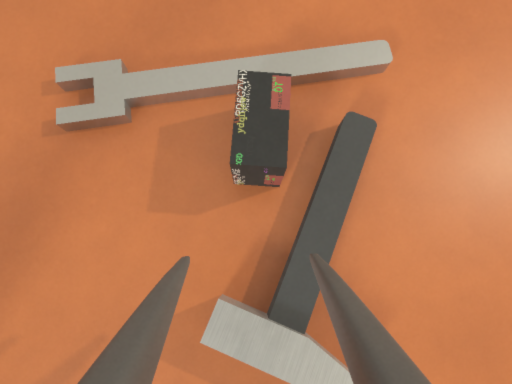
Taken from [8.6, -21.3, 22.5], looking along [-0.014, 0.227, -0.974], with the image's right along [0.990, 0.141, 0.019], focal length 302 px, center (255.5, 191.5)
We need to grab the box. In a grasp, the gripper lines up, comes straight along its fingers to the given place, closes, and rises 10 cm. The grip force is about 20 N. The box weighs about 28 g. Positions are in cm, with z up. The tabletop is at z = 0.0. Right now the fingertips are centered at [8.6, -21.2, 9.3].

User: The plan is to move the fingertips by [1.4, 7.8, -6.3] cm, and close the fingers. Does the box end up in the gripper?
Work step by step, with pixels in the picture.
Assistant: Open fingertips: [249, 148] and [323, 147]
Their height above the table: 3.1 cm
Way in: a finger hits the box at [247, 156].
Answer: No.
